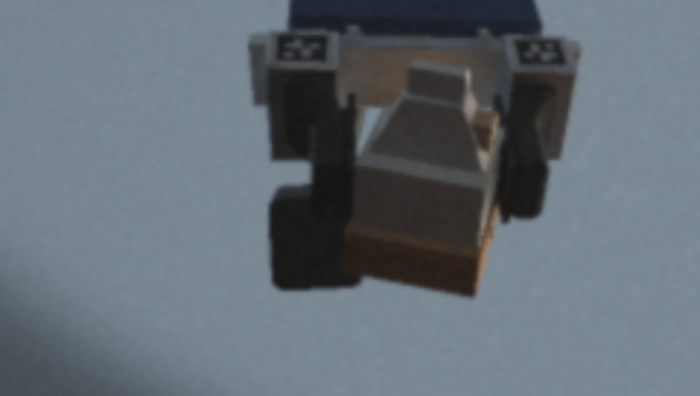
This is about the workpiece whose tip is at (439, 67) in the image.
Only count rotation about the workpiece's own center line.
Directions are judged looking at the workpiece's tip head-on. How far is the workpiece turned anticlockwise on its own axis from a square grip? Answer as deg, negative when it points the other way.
-17
